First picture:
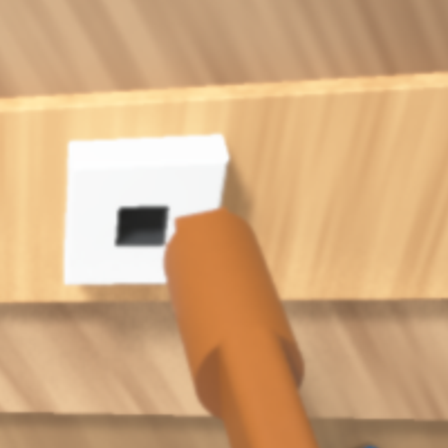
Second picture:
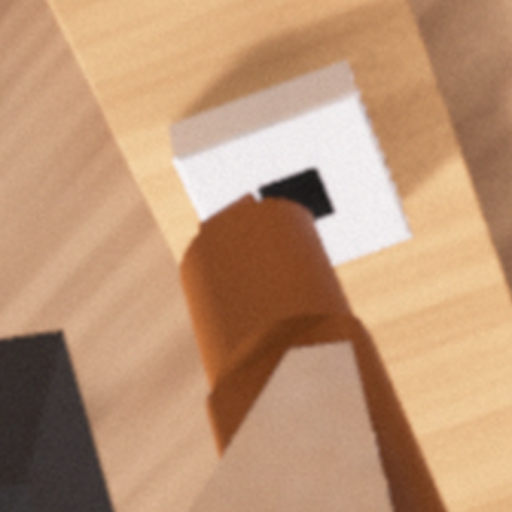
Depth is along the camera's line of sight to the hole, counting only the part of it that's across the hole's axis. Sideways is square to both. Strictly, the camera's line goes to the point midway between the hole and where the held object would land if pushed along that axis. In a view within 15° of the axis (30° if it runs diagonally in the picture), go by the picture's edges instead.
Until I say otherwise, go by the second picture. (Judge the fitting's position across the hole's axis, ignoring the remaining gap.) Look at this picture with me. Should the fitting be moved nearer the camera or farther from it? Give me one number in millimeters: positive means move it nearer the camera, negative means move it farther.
-4.7 mm
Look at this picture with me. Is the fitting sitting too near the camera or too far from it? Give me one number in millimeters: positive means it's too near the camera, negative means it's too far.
+4.7 mm
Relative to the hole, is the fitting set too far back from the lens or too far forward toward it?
Too far forward toward the lens, 4.7 mm.
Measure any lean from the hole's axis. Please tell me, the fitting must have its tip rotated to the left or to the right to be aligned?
To the right.
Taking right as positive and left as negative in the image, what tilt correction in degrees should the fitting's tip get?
4.3°
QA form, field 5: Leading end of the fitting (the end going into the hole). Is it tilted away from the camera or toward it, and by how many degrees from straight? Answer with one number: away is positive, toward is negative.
5.6°
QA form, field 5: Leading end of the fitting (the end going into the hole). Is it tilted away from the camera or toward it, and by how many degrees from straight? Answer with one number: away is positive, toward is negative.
5.6°
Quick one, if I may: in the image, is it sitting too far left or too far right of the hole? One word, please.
left
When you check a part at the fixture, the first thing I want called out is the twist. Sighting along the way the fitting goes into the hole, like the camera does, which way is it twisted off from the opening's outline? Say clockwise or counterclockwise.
counterclockwise
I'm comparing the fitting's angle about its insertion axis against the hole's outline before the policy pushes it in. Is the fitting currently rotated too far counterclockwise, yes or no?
Yes.
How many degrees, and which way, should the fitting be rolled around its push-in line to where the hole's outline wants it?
10.2° clockwise.
